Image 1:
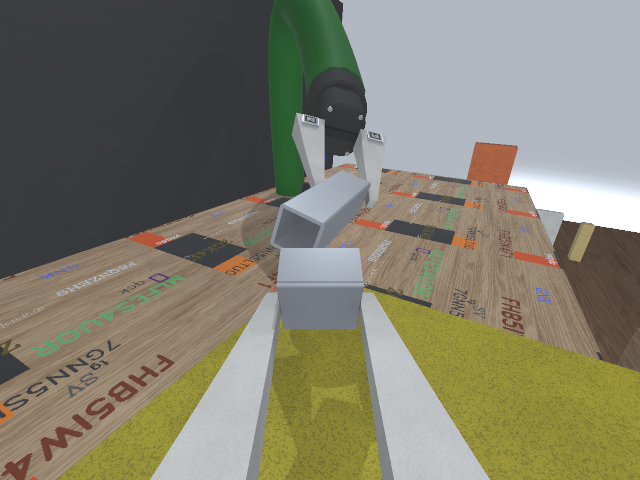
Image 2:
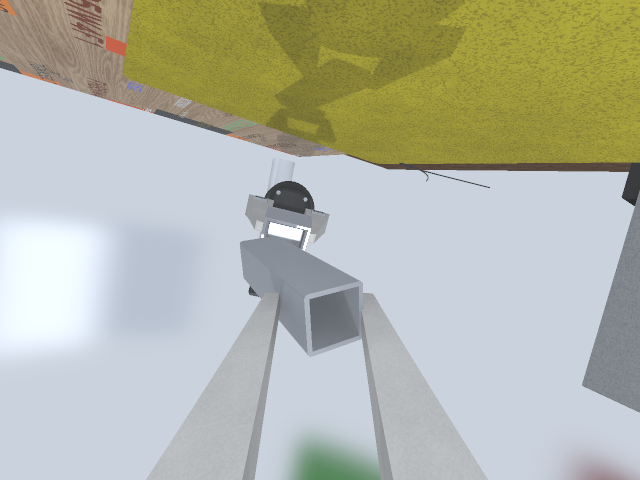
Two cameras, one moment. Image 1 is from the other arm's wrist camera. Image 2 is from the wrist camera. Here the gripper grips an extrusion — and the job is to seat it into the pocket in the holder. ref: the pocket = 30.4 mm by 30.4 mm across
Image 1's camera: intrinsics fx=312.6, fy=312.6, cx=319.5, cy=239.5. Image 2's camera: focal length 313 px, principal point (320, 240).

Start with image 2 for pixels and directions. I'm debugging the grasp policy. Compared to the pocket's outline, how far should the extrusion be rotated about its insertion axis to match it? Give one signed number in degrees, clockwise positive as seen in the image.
14°
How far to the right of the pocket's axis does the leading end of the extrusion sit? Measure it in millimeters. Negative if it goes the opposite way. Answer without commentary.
-14.4
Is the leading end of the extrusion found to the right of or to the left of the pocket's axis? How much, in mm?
left, 14.4 mm
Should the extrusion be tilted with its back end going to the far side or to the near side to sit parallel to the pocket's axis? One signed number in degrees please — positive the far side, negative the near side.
23
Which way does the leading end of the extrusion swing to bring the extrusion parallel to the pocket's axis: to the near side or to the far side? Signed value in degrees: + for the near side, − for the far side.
23
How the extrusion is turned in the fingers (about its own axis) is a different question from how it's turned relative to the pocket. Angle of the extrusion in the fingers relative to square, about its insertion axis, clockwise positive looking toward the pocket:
-4°
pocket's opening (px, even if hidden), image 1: (320, 271)
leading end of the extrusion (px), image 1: (296, 234)
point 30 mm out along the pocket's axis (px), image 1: (320, 232)
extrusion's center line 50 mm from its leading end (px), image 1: (325, 211)
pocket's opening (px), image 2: (283, 243)
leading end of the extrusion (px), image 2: (261, 257)
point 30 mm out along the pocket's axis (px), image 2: (279, 262)
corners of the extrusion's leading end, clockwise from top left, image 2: (239, 241), (278, 235), (281, 272), (243, 280)
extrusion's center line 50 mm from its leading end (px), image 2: (285, 277)
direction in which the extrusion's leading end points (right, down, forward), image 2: [-0.46, -0.20, 0.86]
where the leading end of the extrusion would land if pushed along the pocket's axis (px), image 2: (266, 239)
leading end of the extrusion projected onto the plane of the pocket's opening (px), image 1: (293, 270)
